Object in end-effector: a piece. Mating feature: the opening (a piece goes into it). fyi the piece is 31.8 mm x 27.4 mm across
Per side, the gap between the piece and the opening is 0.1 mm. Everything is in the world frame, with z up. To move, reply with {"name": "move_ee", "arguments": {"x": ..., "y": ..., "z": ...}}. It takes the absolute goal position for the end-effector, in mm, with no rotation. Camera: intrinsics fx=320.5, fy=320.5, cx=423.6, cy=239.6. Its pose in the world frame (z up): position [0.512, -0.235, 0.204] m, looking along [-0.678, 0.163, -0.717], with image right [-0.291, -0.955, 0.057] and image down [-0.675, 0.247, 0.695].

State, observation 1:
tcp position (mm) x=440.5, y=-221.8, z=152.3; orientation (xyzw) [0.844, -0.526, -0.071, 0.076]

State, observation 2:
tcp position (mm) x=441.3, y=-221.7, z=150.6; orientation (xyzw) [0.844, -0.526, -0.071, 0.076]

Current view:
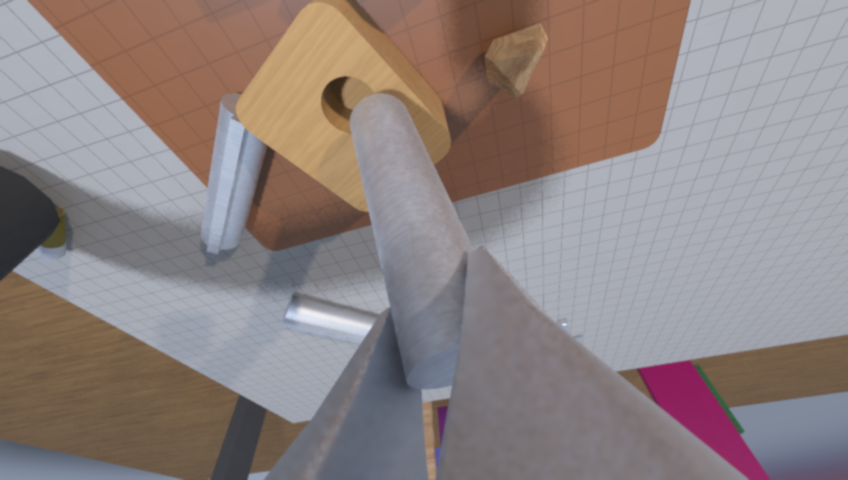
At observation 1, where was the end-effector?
x=440.5, y=-221.8, z=152.3

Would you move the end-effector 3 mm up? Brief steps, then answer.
Now at x=441.3, y=-221.7, z=150.6
Move by x=0.0, y=0.0, z=3.0
x: 441.3 + 0.0 = 441.3
y: -221.7 + 0.0 = -221.7
z: 150.6 + 3.0 = 153.6
Final answer: {"name": "move_ee", "arguments": {"x": 441.3, "y": -221.7, "z": 153.6}}
